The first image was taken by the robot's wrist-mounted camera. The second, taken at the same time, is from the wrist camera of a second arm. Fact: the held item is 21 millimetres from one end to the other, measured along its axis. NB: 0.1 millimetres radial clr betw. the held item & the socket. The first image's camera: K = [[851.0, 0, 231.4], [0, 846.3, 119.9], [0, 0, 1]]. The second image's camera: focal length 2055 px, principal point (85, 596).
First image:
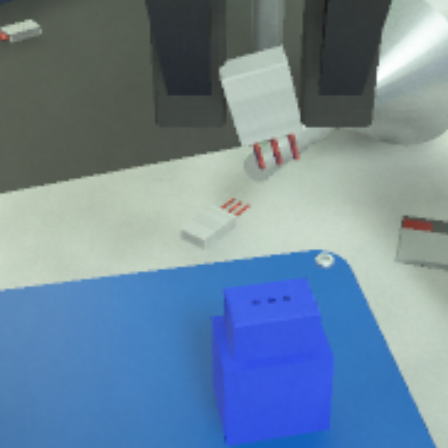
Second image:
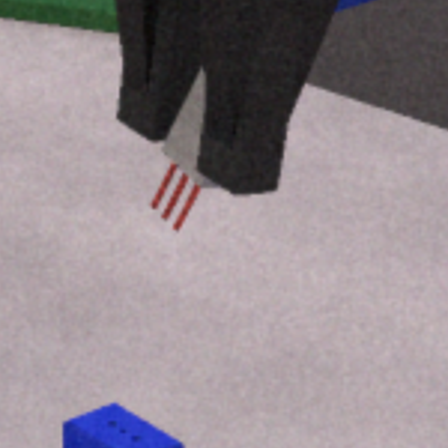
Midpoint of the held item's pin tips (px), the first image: (279, 162)
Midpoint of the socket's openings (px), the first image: (271, 299)
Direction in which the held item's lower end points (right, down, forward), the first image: [0.21, 0.64, 0.74]
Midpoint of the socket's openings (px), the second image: (123, 430)
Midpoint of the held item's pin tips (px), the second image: (164, 218)
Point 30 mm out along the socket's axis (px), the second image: (136, 228)
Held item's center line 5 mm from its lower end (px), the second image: (181, 185)
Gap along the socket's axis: 30.3 mm
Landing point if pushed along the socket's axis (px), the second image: (149, 421)
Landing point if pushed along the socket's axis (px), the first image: (276, 319)

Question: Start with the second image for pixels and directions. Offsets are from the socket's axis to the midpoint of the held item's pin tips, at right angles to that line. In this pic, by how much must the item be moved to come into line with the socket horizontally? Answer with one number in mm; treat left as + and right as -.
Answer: +3.5 mm

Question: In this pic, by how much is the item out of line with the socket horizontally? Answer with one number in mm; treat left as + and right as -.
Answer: -3.5 mm

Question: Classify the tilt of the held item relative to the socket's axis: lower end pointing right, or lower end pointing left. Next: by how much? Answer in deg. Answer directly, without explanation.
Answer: Left, 22 deg

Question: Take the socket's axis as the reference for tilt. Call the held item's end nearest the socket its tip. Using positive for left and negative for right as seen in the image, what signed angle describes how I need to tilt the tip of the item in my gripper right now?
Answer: -22°

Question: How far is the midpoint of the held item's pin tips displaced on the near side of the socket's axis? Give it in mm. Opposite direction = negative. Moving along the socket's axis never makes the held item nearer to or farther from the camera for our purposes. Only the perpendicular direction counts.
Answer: -3.1
